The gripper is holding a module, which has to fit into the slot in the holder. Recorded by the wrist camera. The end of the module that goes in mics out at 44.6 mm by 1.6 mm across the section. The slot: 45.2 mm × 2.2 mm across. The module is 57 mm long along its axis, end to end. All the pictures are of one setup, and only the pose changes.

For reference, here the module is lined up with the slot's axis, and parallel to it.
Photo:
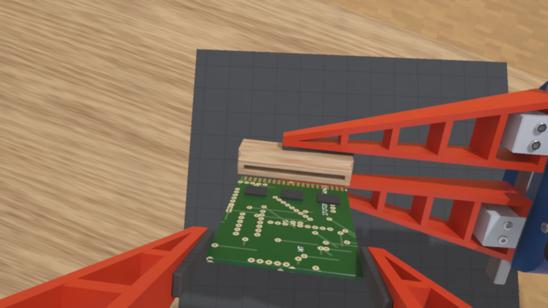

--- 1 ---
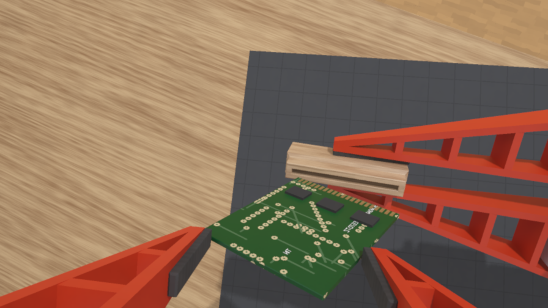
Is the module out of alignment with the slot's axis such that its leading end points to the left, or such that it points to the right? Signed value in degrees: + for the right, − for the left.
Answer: 24
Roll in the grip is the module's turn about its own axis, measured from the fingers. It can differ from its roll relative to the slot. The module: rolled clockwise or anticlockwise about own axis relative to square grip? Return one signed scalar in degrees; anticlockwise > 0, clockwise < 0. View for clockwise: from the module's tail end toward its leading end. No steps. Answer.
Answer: 0
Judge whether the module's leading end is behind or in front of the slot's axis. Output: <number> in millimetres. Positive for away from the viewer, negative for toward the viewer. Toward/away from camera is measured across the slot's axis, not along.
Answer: 2
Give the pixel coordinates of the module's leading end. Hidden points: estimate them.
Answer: [345, 195]

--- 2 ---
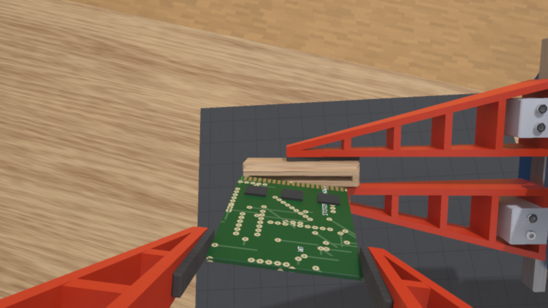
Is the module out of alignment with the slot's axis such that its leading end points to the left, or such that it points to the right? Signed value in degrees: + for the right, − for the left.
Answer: 0
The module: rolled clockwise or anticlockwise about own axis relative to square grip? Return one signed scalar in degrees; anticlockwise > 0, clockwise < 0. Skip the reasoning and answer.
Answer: 0
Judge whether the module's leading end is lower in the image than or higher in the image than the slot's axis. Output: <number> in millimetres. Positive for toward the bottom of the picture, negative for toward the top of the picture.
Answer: 0
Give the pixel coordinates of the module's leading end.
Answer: [292, 183]

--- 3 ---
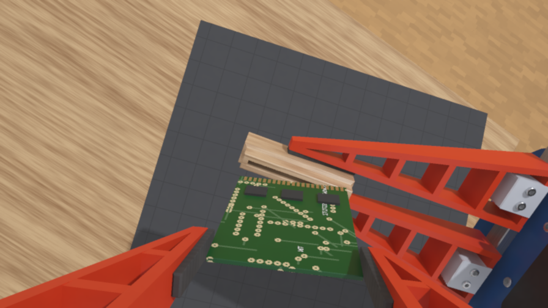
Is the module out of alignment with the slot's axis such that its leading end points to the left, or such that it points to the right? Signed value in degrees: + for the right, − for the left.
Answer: 2
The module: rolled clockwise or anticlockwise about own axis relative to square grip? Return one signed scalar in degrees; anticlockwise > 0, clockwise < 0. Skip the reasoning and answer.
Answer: 0
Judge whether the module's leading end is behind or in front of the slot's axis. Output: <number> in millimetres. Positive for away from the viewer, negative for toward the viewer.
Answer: -2
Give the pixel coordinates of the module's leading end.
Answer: [292, 183]
